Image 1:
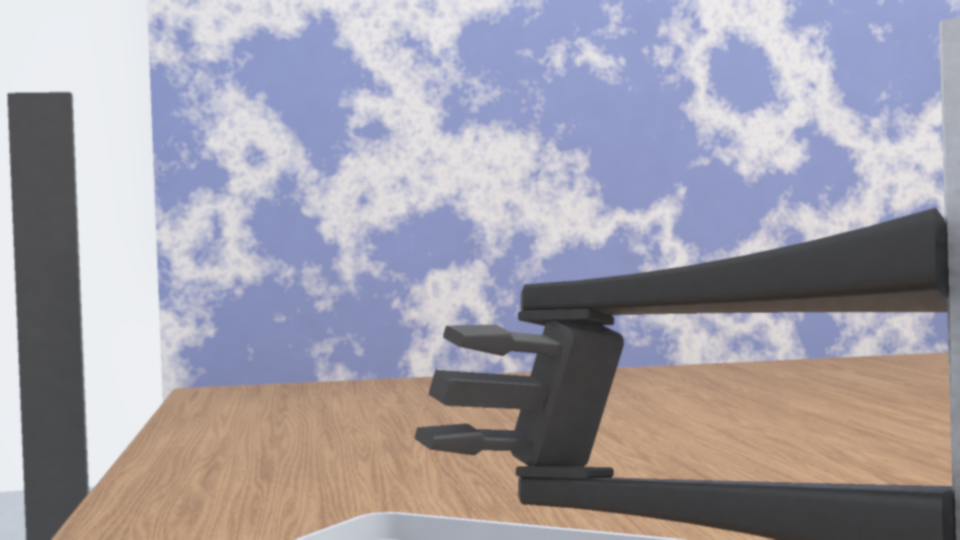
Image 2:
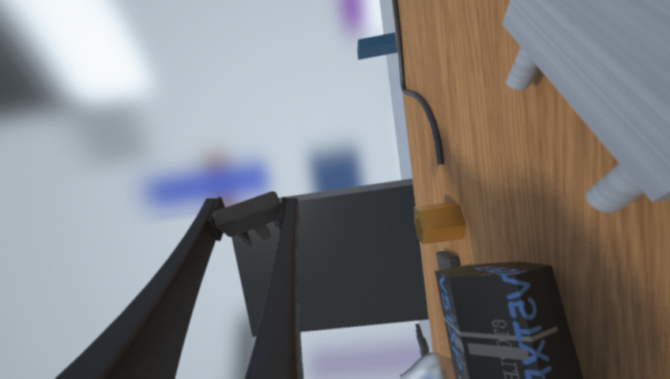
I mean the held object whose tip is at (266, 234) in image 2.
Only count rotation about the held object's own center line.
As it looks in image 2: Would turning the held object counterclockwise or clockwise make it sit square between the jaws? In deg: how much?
clockwise, 22°
